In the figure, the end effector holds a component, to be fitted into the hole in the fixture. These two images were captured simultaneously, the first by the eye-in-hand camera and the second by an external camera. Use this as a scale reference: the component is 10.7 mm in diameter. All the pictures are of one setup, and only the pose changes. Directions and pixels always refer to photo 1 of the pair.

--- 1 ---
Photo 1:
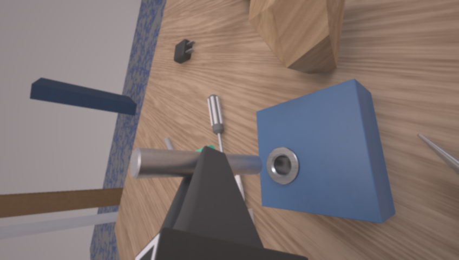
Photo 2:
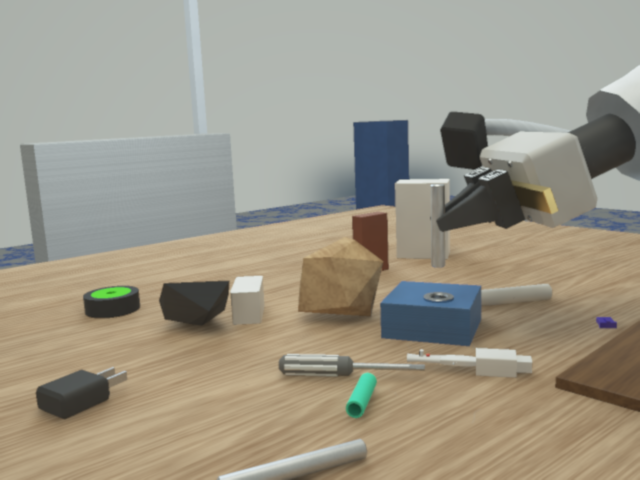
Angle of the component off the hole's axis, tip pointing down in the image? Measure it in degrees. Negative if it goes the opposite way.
0

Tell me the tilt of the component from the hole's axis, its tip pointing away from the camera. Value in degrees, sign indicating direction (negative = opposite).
0

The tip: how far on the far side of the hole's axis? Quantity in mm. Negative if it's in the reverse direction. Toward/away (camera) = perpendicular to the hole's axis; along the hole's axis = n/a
0.0

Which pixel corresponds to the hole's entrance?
[280, 165]

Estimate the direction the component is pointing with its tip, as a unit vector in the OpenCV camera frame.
[0.77, 0.13, 0.63]

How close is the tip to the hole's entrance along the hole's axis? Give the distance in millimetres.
23.8 mm

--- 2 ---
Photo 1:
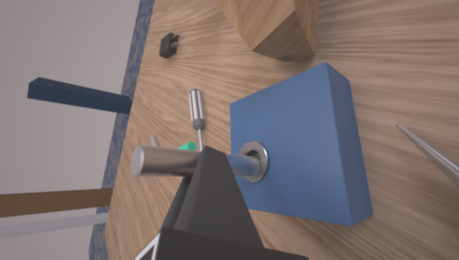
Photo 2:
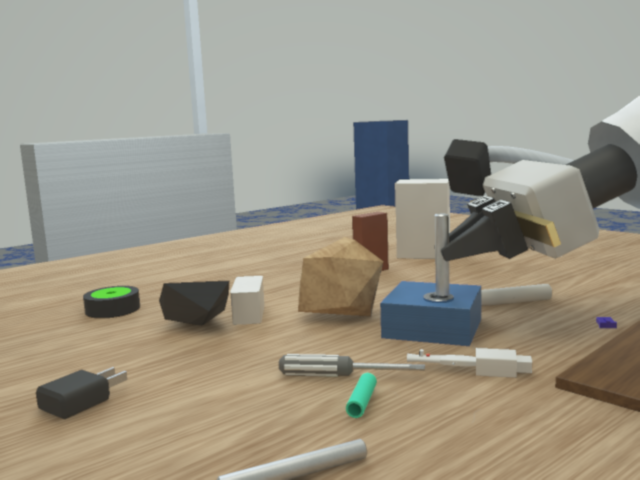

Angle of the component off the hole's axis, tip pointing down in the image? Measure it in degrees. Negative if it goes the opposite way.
+1

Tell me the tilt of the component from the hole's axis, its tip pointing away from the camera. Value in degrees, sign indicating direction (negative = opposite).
+3

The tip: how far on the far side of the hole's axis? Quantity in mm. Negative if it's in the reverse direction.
-2.1

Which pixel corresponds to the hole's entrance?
[250, 161]

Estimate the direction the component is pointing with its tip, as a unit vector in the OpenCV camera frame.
[0.73, 0.16, 0.67]

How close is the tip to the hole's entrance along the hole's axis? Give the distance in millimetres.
0.4 mm

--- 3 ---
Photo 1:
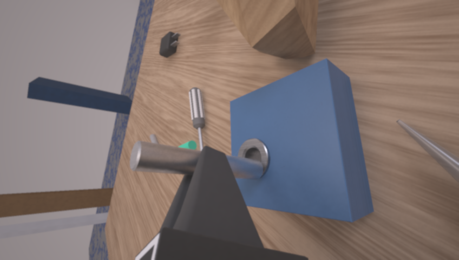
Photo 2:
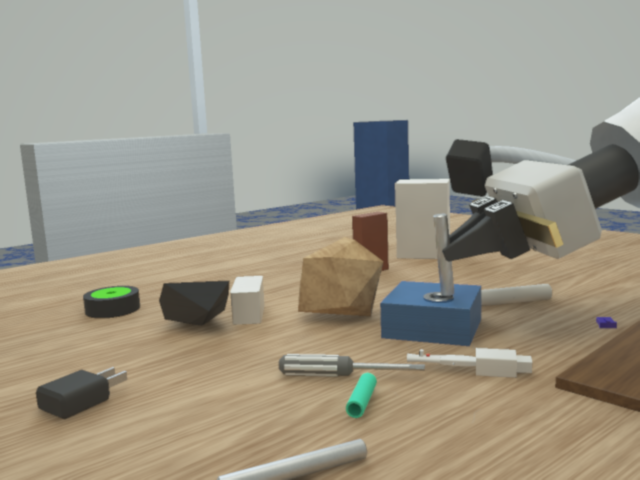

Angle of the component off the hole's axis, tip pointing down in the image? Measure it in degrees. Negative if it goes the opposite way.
+5

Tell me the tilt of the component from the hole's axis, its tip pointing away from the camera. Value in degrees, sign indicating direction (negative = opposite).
-1

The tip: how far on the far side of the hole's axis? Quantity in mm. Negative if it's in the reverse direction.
-4.3

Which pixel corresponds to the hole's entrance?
[251, 158]

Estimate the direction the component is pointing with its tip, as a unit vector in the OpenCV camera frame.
[0.78, 0.21, 0.60]

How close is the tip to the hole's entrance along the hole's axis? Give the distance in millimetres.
0.6 mm

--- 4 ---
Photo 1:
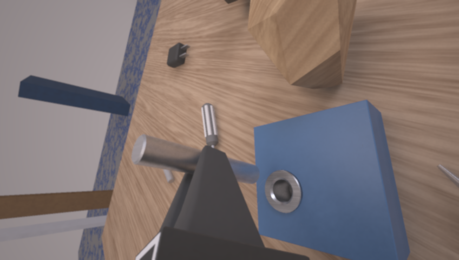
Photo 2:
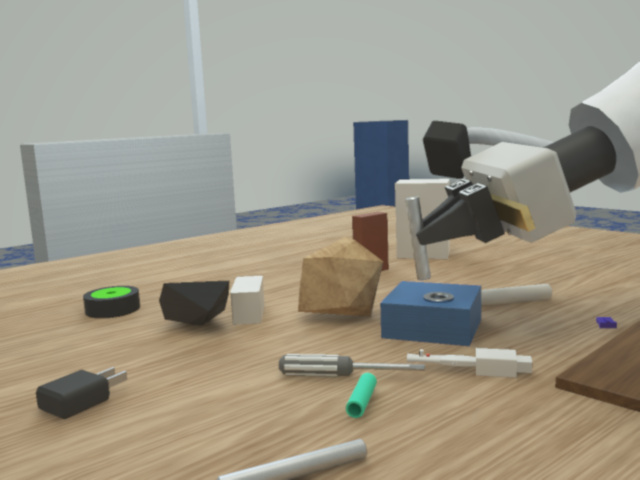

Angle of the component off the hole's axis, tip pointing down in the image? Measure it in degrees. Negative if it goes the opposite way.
+8

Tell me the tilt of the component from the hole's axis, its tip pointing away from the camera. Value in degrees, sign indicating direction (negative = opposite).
+2

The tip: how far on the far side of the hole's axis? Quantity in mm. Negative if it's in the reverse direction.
+7.0

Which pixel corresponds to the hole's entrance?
[281, 190]

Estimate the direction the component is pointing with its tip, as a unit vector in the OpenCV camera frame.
[0.72, 0.29, 0.63]

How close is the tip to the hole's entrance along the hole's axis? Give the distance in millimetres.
15.1 mm

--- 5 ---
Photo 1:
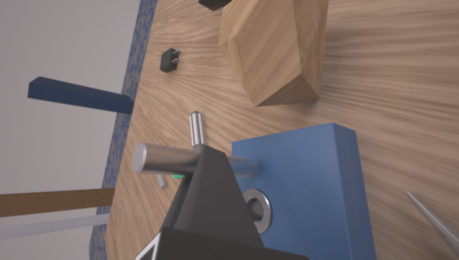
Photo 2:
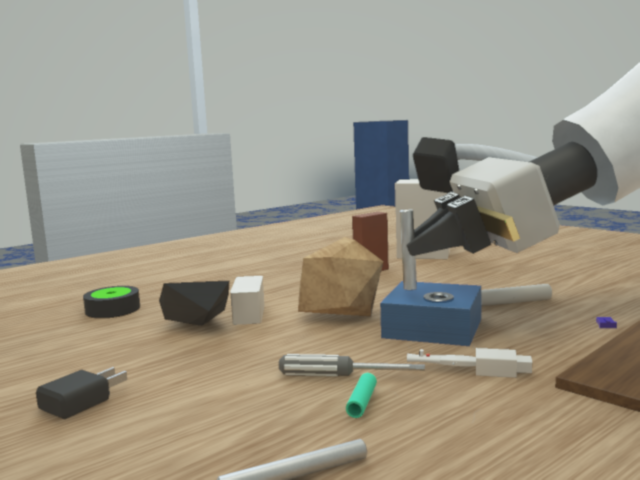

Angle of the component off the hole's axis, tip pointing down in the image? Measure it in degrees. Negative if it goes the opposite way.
+3

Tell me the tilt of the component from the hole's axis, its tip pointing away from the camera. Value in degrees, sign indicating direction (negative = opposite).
+6

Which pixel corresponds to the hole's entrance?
[253, 210]

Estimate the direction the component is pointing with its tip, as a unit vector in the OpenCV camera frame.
[0.70, 0.20, 0.68]

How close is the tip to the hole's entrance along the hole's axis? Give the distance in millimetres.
3.1 mm
